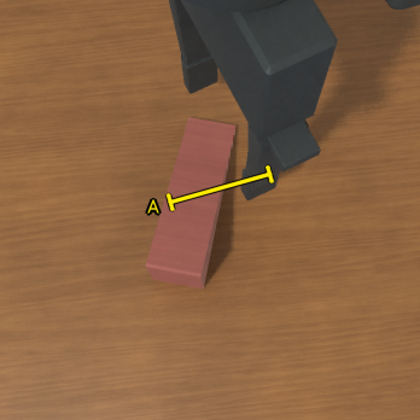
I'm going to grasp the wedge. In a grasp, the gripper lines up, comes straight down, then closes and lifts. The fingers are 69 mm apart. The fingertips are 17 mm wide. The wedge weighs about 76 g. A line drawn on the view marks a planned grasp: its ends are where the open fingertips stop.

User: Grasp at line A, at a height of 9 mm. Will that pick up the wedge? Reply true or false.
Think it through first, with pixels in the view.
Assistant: Open fingertips: (170, 202) and (269, 174)
Way in: a finger hits the wedge at (162, 209).
Answer: false
